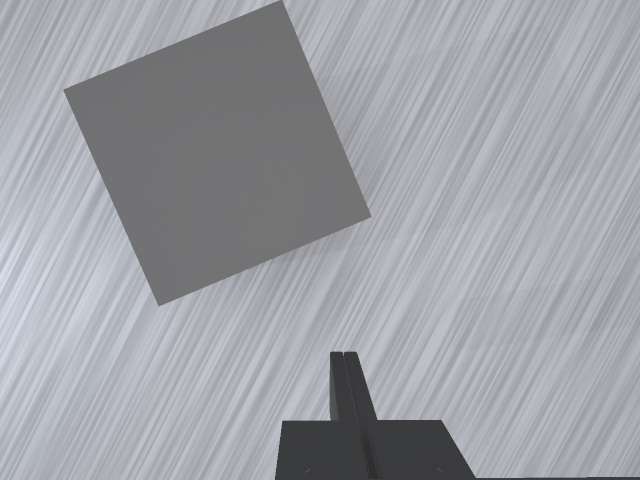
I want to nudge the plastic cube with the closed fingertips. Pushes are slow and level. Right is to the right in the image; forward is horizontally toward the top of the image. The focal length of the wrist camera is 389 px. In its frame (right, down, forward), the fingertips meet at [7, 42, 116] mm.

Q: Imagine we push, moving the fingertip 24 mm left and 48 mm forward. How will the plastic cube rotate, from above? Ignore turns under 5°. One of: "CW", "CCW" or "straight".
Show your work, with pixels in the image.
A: The push goes from [342, 379] to [261, 218].
In the image, it goes mostly up.
The center of mass is at [240, 171].
The push's line passes through the center of mass.
Pushing up, through the center of mass, slides it with almost no turn.
Answer: straight
